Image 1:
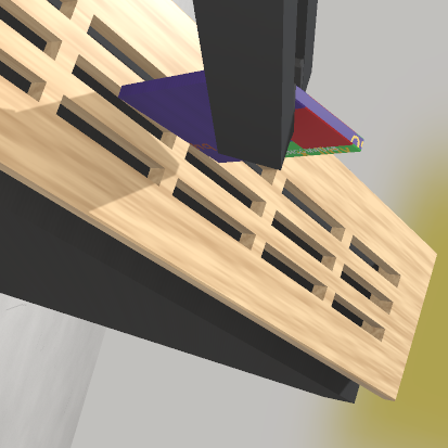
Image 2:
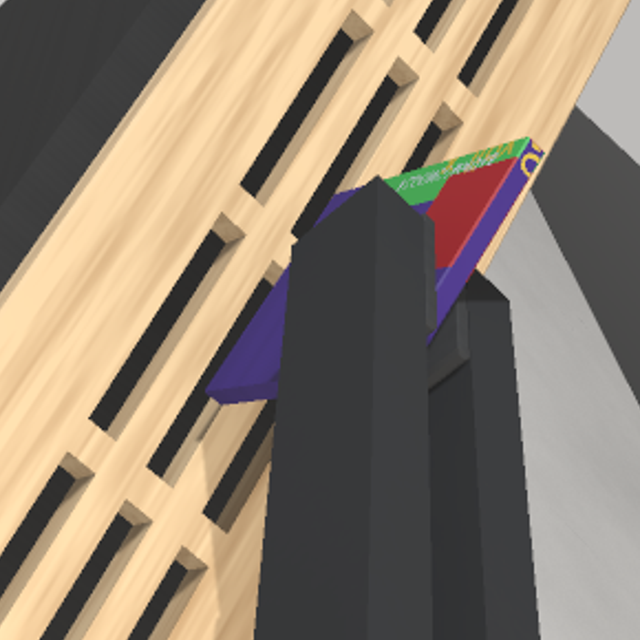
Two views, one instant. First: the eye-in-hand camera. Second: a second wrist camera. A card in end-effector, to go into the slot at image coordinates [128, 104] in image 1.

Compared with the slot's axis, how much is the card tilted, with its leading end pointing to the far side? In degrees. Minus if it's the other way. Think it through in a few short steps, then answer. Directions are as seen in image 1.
If it were straight, the card would be seen about 47° from end-on
It's seen about 41° from end-on
Its back end leans 47 - 41 = 6° to the near side, so its leading end points to the far side
=> 6

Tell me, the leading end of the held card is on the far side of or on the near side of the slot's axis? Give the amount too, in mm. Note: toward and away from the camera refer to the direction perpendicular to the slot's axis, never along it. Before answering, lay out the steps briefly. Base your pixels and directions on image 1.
Image 1: leading end at x=172, y=126, slot at x=128, y=104
Image 2: leading end at x=278, y=297, slot at x=224, y=370
Let g be the gap along the axis, d the offset away from image 1's camera, and s the offset downward in image 1
s ≈ 3.6 mm
In image 1 it looks 7.2 mm out along the axis: 0.7 g + 0.72 d - 0.01 s = 7.2
In image 2 it looks -5.1 mm across the axis (down is positive): -0.91 d + 0.41 s = -5.1
Solving: g = 2.9 mm, d = 7.2 mm
=> Far side, 7.2 mm

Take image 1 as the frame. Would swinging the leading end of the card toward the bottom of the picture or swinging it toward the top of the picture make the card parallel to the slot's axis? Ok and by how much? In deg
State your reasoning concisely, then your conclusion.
Leading end at x=172, y=126
30 mm back along its center line: x=305, y=109
If it were straight, that would be at x=319, y=126
The difference has a component of 17.2 px toward the top of the picture
At about 6.95 px/mm, that's 17.2 / 6.95 = 2.5 mm
Its back end leans asin(2.5 / 30) = 5° that way, so its leading end points toward the bottom of the picture
=> Up, 5°

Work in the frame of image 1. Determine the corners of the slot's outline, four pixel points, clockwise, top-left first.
x=78, y=53, x=178, y=132, x=171, y=149, x=71, y=73

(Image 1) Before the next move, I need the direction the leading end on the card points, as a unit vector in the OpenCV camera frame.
[-0.69, -0.06, 0.72]

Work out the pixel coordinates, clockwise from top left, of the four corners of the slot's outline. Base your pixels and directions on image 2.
x=272, y=259, x=297, y=281, x=172, y=489, x=145, y=466

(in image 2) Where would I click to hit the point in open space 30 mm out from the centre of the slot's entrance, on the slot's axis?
x=423, y=310

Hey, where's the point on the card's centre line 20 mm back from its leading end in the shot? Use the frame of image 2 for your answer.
x=390, y=272

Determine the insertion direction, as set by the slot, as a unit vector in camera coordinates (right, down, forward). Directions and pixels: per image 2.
[-0.61, 0.18, 0.77]

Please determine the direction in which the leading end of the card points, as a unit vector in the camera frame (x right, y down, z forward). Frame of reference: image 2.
[-0.54, 0.09, 0.84]

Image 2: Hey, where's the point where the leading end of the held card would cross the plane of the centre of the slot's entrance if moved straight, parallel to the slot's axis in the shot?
x=260, y=303

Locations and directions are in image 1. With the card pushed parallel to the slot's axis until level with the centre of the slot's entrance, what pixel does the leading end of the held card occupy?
x=159, y=126

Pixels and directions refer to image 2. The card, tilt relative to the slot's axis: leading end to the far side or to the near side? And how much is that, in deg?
Far side, 7°

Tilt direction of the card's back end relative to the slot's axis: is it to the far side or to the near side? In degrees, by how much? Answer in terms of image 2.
Near side, 7°
